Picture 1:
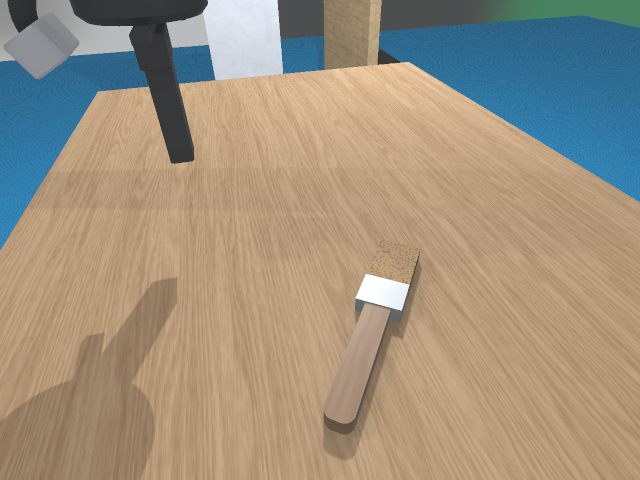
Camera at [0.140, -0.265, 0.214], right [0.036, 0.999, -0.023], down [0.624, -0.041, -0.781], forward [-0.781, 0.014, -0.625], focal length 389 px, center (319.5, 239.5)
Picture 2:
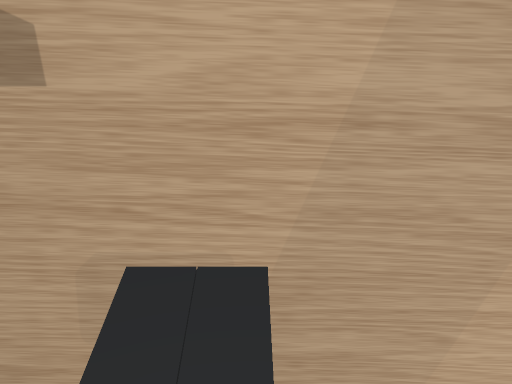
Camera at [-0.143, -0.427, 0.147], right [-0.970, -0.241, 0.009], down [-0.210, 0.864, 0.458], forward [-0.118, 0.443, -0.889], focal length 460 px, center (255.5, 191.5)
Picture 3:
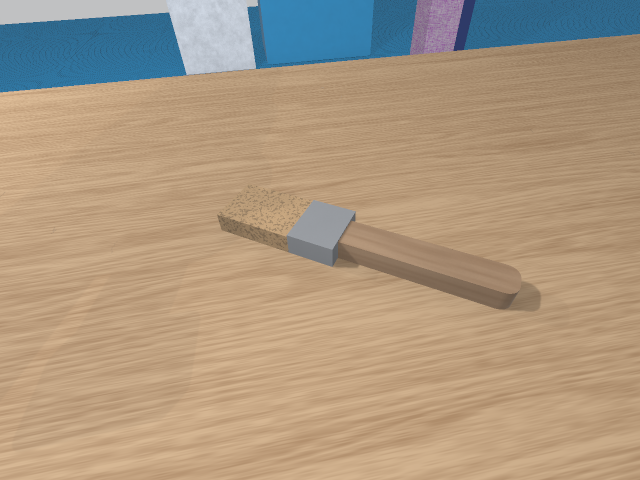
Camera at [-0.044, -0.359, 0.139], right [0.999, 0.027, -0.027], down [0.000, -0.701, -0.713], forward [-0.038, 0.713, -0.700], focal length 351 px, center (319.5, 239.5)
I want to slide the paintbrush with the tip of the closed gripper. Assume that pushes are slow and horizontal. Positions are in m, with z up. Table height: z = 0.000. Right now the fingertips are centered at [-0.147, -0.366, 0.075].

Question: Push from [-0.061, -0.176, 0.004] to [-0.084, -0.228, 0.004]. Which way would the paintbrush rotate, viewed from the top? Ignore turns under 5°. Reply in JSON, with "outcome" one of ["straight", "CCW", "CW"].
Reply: {"outcome": "CCW"}
